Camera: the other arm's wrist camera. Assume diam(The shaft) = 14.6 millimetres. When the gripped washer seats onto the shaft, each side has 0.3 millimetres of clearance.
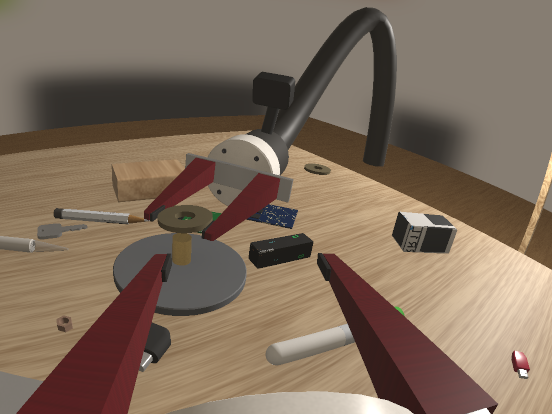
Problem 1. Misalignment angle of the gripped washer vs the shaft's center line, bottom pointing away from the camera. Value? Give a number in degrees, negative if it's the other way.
-2

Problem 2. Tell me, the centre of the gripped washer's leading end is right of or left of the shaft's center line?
right

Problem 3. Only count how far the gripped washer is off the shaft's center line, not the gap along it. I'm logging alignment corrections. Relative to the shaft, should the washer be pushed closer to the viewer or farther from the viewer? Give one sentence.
It should be pushed closer to the viewer.

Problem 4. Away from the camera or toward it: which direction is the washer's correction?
Toward the camera.

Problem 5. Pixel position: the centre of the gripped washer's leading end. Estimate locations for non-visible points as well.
[185, 220]

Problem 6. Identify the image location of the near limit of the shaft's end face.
[181, 242]

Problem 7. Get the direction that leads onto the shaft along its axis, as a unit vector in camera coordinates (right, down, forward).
[-0.08, 0.91, 0.40]

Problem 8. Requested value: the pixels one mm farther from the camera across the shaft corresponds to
0.7

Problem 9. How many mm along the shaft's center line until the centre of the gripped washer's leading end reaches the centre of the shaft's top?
12 mm

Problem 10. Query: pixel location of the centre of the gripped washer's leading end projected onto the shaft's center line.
[182, 222]

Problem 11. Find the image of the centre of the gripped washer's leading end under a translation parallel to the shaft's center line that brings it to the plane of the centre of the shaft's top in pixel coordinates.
[184, 235]
